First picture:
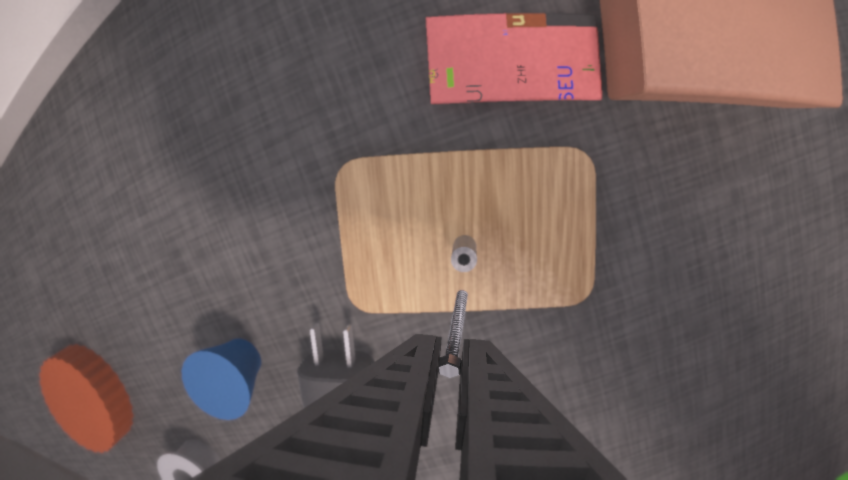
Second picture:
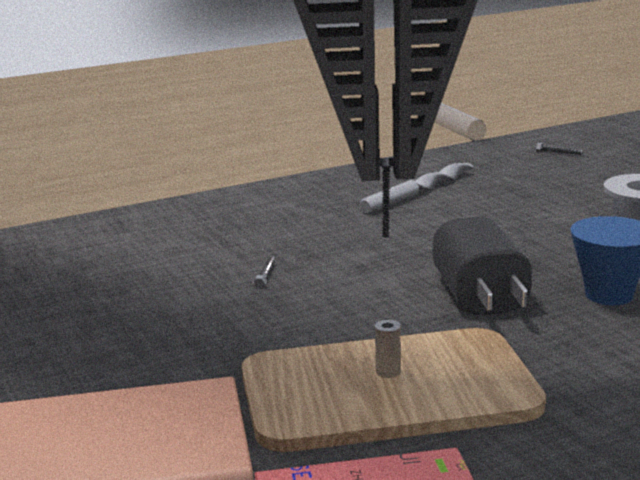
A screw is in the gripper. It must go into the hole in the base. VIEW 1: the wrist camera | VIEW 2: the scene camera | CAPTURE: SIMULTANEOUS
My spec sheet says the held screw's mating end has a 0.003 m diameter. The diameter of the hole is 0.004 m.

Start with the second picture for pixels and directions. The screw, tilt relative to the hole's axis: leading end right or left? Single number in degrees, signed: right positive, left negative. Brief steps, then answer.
Leading end at [385, 238]
20 mm back along its center line: [386, 174]
If it were straight, that would be at [384, 177]
The difference has a component of 1.6 px right
At about 3.26 px/mm, that's 1.6 / 3.26 = 0.5 mm
Its tail end leans asin(0.5 / 20) = 1° that way, so its leading end points left
Final answer: -1
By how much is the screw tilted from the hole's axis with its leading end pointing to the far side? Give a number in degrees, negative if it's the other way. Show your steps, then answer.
If it were straight, the screw would be seen about 69° from end-on
It's seen about 90° from end-on
Its tail end leans 90 - 69 = 21° to the far side, so its leading end points to the near side
Final answer: -21
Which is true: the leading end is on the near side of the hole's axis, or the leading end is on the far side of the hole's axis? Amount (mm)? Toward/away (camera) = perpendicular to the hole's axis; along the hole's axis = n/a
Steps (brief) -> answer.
The second picture: leading end at [385, 238], hole at [387, 325]
The first picture: leading end at [462, 293], hole at [463, 259]
Let g be the gap along the axis, d the offset away from the second picture's camera, and s the offset to the right in the second picture
s ≈ -0.2 mm
In the second picture it looks 26.8 mm out along the axis: 0.9 g + 0.44 d = 26.8
In the first picture it looks 8.6 mm out along the axis: 0.27 g + 0.96 d - 0.11 s = 8.6
Solving: g = 29.5 mm, d = 0.6 mm
Final answer: 0.6 mm to the far side
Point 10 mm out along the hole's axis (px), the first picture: [463, 269]
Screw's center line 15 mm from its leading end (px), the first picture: [454, 337]
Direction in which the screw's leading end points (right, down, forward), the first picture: [0.17, -0.57, 0.81]
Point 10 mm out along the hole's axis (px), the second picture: [387, 296]
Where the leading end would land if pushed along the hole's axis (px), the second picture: [387, 324]
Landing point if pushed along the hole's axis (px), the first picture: [464, 261]
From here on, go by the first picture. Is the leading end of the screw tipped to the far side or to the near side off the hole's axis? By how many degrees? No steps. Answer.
21 degrees to the near side
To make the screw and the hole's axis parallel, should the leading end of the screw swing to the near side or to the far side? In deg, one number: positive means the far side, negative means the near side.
21
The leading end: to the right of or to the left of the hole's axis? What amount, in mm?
0.2 mm right
